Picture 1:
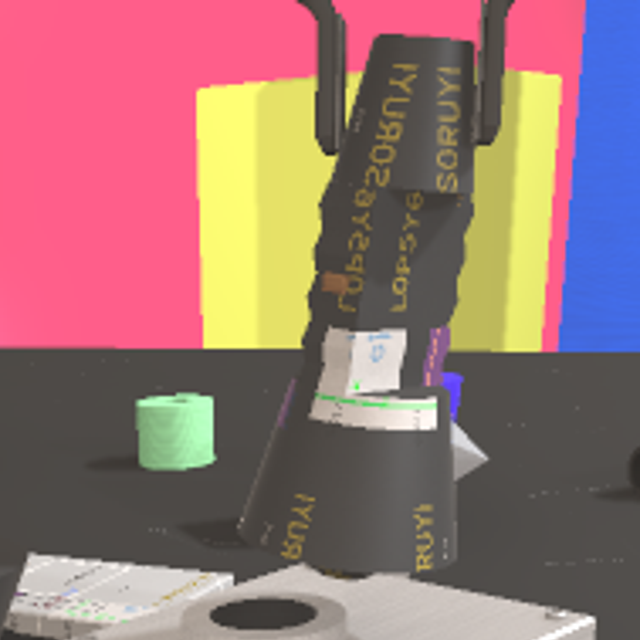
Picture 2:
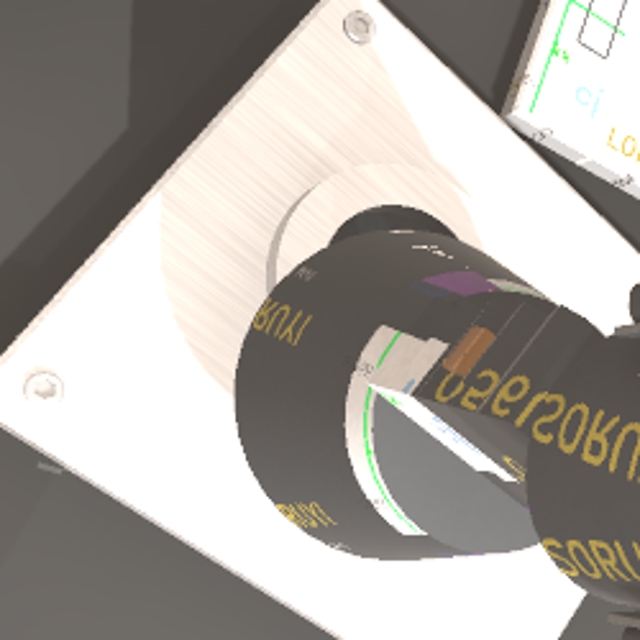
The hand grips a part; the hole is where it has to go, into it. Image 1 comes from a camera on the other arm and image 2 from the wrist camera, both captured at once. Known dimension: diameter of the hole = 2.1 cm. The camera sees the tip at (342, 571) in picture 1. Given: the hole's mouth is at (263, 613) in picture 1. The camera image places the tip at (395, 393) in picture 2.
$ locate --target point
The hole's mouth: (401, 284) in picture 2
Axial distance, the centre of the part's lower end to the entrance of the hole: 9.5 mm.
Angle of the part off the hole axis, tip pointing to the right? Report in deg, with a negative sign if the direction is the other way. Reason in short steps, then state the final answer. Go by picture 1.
Tip at (342, 571)
50 mm back along its center line: (387, 282)
If it were straight, that would be at (346, 280)
The difference has a component of 40.3 px to the right
At about 6.05 px/mm, that's 40.3 / 6.05 = 6.7 mm
Its tail end leans asin(6.7 / 50) = 8° that way, so its tip points to the left
So: -8

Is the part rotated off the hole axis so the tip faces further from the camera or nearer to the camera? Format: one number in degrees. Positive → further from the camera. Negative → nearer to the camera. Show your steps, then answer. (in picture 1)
If it were straight, the part would be seen about 75° from end-on
It's seen about 74° from end-on
Its tail end leans 75 - 74 = 1° nearer to the camera, so its tip points further from the camera
So: +1

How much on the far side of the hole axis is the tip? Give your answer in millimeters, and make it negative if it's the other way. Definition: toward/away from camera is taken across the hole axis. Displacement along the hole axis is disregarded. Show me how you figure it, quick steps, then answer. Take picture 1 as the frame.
Picture 1: tip at (342, 571), hole at (263, 613)
Picture 2: tip at (395, 393), hole at (401, 284)
Let g be the gap along the axis, d the offset away from picture 1's camera, and s the offset to the right in picture 1
s ≈ 14.8 mm
In picture 1 it looks 7.3 mm out along the axis: 0.96 g + 0.29 d - 0.01 s = 7.3
In picture 2 it looks -5.7 mm out along the axis: 0.36 g + 0.89 d - 0.29 s = -5.7
Solving: g = 9.4 mm, d = -5.4 mm
So: -5.4
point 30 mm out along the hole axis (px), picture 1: (261, 455)
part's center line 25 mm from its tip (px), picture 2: (472, 415)
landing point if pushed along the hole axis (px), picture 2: (370, 397)
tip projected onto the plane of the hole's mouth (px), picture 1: (341, 621)
